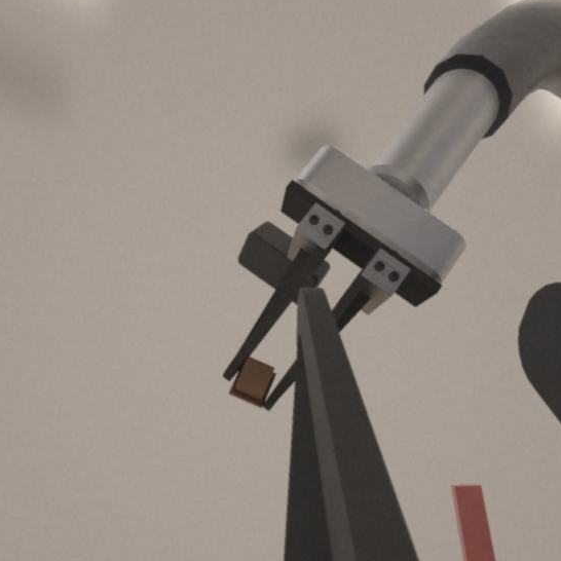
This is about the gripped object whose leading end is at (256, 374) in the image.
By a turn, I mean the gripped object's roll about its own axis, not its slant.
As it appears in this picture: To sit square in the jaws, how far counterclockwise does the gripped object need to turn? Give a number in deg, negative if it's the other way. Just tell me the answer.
-13
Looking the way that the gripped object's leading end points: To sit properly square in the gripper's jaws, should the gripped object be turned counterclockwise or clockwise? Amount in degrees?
Counterclockwise, 13°
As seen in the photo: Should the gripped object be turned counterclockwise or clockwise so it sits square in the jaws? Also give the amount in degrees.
Clockwise, 13°
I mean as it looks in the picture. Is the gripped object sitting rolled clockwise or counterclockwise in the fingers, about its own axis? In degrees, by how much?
Counterclockwise, 13°
